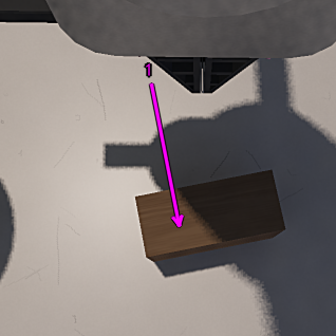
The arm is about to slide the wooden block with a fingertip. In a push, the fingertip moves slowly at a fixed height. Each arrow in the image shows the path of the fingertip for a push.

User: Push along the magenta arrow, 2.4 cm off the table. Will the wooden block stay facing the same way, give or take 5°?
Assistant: No.
